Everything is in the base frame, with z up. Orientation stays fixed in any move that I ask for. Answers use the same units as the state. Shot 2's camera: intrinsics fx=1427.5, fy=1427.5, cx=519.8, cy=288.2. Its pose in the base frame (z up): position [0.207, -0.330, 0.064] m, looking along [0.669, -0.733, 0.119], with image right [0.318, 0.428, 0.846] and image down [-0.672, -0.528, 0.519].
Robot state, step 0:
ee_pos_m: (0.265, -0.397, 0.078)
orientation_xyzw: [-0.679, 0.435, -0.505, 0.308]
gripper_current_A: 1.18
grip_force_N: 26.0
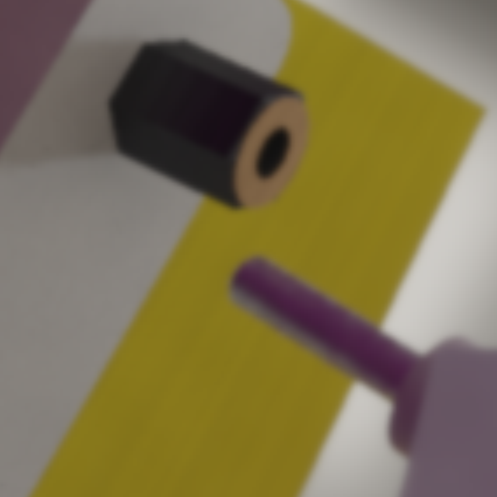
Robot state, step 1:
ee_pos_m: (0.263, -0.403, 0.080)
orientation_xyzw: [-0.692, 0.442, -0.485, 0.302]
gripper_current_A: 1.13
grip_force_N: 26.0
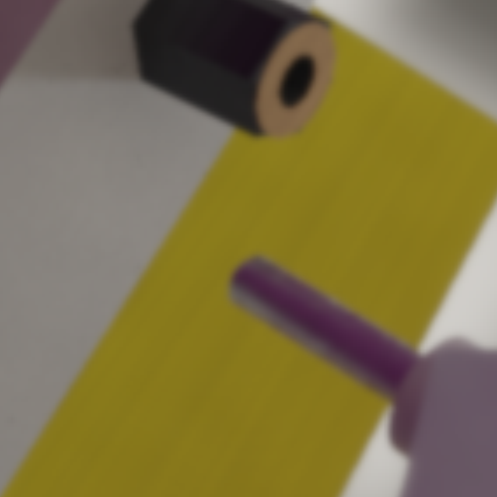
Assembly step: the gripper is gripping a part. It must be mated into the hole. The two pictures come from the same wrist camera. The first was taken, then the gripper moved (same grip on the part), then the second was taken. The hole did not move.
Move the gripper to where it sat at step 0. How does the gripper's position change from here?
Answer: (0.002, 0.006, -0.002)
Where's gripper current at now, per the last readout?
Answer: 1.13 A
